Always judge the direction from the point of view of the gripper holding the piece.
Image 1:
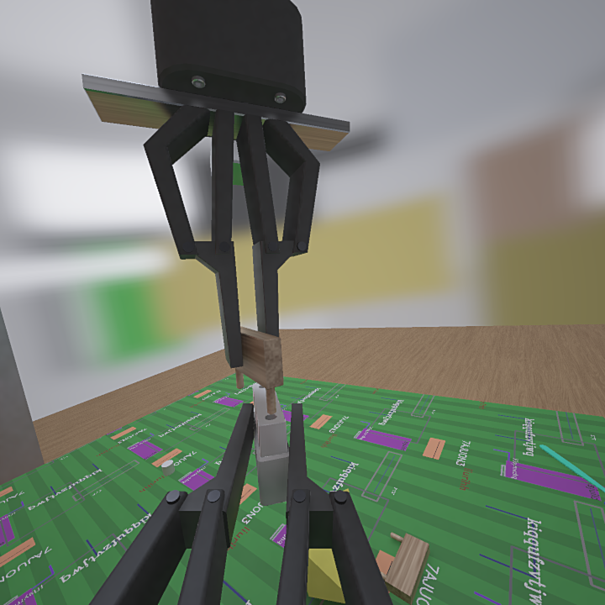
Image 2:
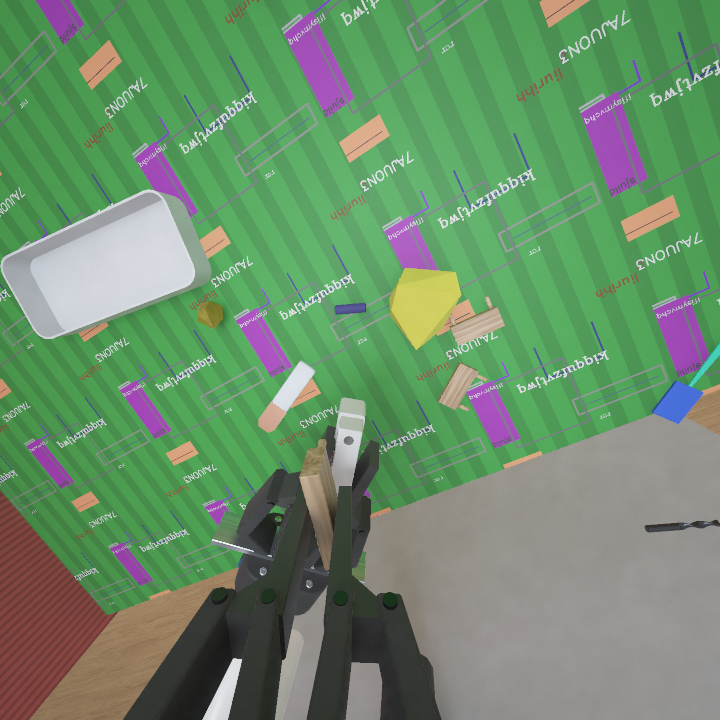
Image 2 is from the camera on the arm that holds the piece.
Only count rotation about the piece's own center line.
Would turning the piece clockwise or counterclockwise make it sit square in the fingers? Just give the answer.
clockwise
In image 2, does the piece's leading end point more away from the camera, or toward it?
away
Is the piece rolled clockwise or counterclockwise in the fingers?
counterclockwise
